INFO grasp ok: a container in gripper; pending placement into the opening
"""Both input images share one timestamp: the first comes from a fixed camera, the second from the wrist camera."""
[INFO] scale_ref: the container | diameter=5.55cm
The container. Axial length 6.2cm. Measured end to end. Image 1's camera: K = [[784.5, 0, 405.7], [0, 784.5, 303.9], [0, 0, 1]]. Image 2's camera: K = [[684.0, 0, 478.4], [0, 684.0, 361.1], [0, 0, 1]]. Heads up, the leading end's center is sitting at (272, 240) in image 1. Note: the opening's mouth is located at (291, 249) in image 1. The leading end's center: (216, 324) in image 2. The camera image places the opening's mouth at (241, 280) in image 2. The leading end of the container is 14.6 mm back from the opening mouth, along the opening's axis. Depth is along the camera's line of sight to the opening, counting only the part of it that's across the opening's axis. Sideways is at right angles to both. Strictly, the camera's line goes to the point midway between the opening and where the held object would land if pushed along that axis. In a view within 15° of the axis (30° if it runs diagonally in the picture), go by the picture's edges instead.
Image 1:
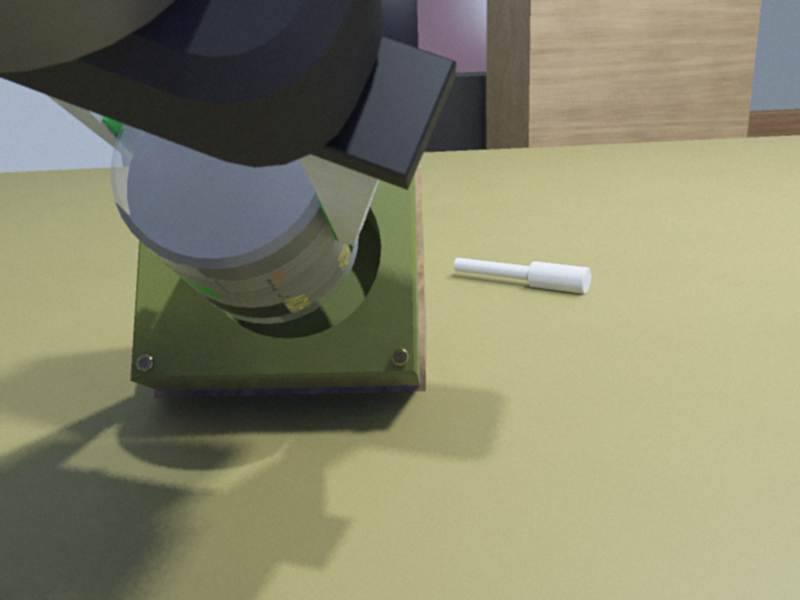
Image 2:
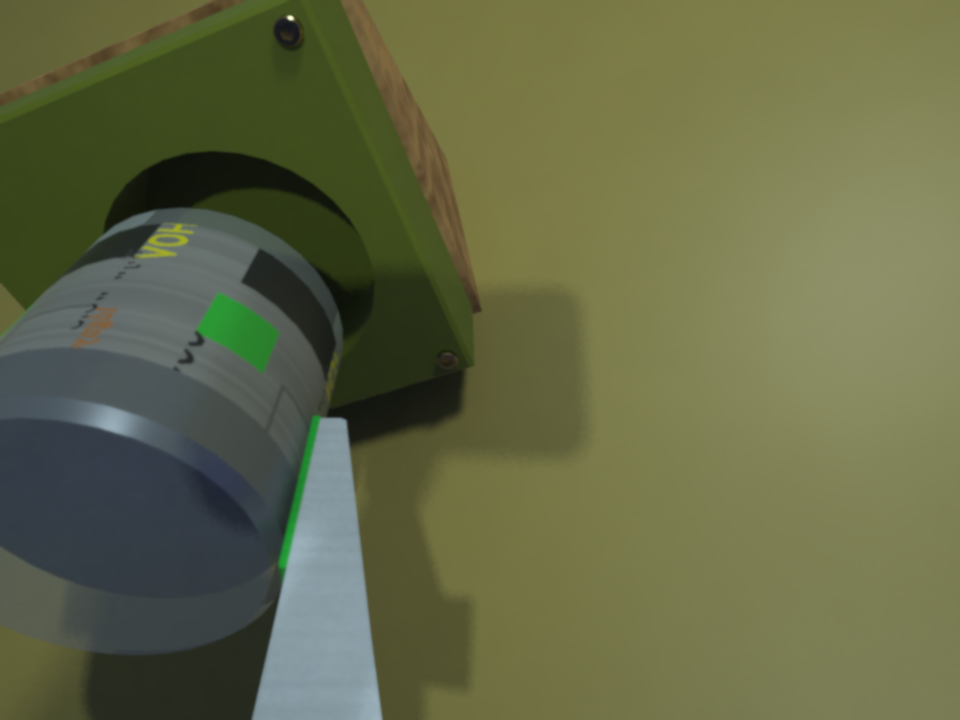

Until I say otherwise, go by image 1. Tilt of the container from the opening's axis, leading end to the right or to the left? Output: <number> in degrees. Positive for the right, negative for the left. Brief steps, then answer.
Leading end at (272, 240)
50 mm back along its center line: (231, 177)
If it were straight, that would be at (232, 181)
The difference has a component of 1.0 px to the left
At about 3.83 px/mm, that's 1.0 / 3.83 = 0.3 mm
Its rear end leans asin(0.3 / 50) = 0° that way
Answer: 0

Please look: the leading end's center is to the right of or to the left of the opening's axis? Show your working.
Leading end at (272, 240), opening at (291, 249)
Gap along the axis ≈ 14.6 mm
Pushed straight in, it lands at (281, 253)
Its miss has a component of 9.1 px to the left
Scale that way ≈ 2.93 px/mm
Offset = 9.1 / 2.93 = 3.1 mm
Answer: Left

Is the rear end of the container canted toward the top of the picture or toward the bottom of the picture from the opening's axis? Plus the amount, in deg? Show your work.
Leading end at (272, 240)
50 mm back along its center line: (231, 177)
If it were straight, that would be at (232, 181)
The difference has a component of 4.2 px toward the top of the picture
At about 3.64 px/mm, that's 4.2 / 3.64 = 1.2 mm
Its rear end leans asin(1.2 / 50) = 1° that way, so its leading end points toward the bottom of the picture
Answer: 1° up

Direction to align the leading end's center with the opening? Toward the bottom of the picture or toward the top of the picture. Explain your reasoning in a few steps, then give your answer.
Leading end at (272, 240), opening at (291, 249)
Gap along the axis ≈ 14.6 mm
Pushed straight in, it lands at (281, 253)
Its miss has a component of 4.3 px toward the bottom of the picture
Scale that way ≈ 2.84 px/mm
Offset = 4.3 / 2.84 = 1.5 mm
Answer: Up
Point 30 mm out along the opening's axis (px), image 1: (272, 220)
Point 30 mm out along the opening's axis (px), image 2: (204, 357)
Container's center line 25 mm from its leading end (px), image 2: (176, 395)
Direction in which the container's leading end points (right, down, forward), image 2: [-0.02, -0.58, 0.81]
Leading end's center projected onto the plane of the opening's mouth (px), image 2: (233, 289)

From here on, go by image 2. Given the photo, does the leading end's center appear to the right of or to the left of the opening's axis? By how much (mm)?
0.8 mm left

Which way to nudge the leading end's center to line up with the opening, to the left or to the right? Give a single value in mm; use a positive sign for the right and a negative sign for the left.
0.8
